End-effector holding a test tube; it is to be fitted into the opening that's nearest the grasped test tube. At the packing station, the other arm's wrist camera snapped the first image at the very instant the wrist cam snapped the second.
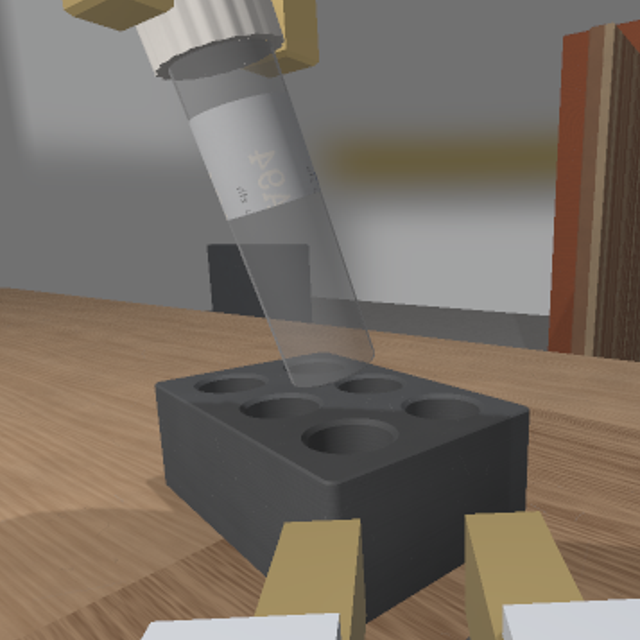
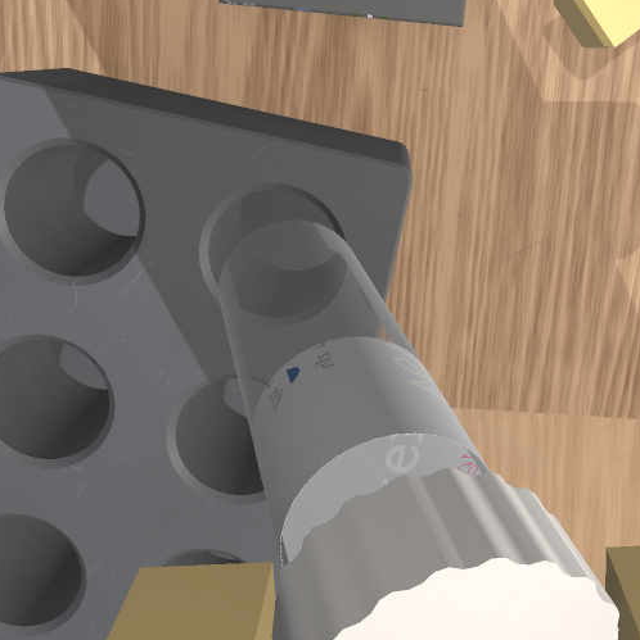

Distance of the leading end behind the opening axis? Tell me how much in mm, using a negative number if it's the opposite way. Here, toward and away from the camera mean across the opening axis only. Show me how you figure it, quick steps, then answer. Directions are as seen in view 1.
View 1: leading end at [334, 369], opening at [350, 434]
View 2: leading end at [290, 284], opening at [273, 256]
Let g be the gap along the axis, d the offset away from view 1's camera, and s the offset to the right in view 1
s ≈ -4.3 mm
In view 1 it looks 20.6 mm out along the axis: 0.93 g + 0.36 d = 20.6
In view 2 it looks 3.3 mm out along the axis: 0.25 g + 0.92 d - 0.3 s = 3.3
Solving: g = 23.8 mm, d = -4.3 mm
=> -4.3
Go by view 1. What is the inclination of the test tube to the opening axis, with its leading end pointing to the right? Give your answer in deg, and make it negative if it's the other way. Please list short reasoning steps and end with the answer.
Leading end at [334, 369]
50 mm back along its center line: [277, 212]
If it were straight, that would be at [327, 204]
The difference has a component of 50.1 px to the left
At about 3.51 px/mm, that's 50.1 / 3.51 = 14.3 mm
Its back end leans asin(14.3 / 50) = 17° that way, so its leading end points to the right
=> 17
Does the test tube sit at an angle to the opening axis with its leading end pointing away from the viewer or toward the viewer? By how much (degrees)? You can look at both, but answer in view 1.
5° away
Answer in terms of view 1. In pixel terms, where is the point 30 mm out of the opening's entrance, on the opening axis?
[347, 346]
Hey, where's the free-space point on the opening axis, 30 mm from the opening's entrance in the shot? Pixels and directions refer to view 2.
[253, 291]
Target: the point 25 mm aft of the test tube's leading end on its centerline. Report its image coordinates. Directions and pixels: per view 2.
[313, 340]
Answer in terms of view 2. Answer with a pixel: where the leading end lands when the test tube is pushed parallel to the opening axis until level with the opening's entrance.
[301, 257]
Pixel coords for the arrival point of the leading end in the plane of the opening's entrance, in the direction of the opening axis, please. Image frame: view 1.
[337, 440]
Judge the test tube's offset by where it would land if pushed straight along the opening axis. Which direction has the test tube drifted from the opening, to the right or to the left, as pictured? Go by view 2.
It has drifted to the right.
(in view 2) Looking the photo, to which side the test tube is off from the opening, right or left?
Right
